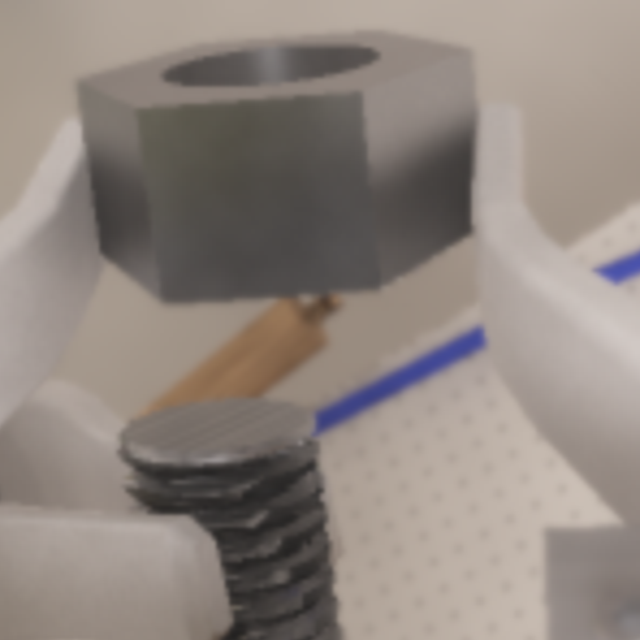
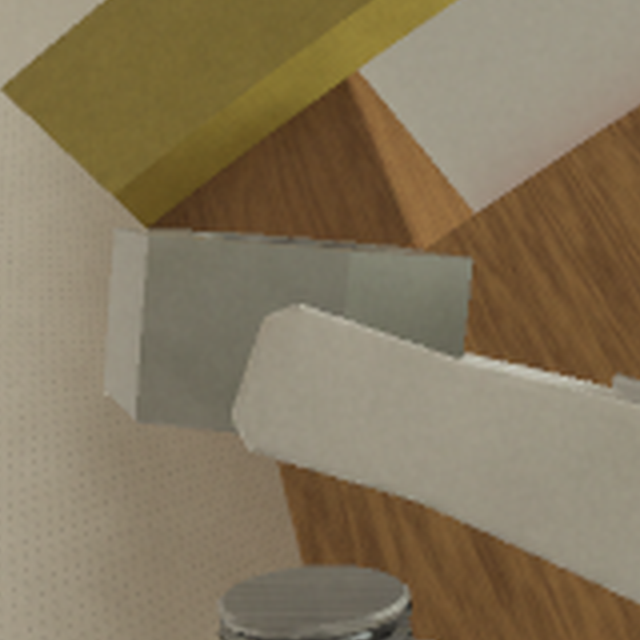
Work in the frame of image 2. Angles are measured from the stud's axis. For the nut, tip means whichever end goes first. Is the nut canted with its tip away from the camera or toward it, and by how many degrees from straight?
Tip toward the camera, 2°
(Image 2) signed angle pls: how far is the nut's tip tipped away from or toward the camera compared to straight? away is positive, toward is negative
-2°
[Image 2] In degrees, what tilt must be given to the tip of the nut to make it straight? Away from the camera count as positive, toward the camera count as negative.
+2°
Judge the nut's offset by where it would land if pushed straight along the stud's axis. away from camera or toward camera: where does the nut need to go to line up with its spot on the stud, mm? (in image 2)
toward camera, 8 mm
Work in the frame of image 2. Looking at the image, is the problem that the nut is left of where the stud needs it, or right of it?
It's left of it.
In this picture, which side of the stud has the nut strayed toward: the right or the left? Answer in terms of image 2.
It has strayed toward the left.
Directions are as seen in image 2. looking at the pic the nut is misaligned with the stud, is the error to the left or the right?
to the left
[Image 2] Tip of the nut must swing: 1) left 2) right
2
